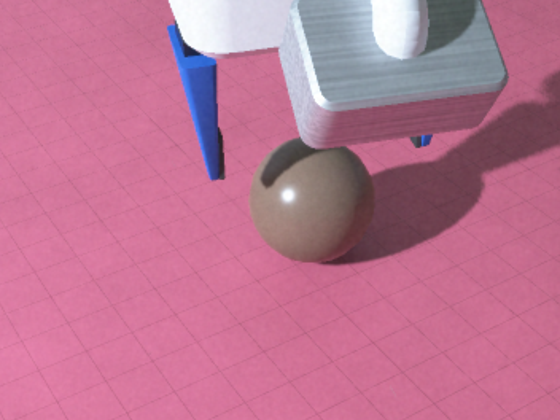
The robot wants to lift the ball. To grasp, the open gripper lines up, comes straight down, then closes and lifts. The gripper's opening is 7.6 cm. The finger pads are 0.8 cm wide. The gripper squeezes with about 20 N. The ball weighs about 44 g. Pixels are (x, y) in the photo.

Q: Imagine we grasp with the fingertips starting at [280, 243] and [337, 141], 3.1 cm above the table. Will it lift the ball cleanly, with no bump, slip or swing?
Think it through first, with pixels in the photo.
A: Way in: clear.
The fingers overlap it by 2.0 cm from their tips.
Width at the pads: 4.9 cm
Once gripped, the pads press on it about 10° from head-on.
Weight: about 44 g
Center of mass: [312, 199], 0.0 cm horizontally from the middle of where it's gripped
The pads can hold that.
Answer: Yes
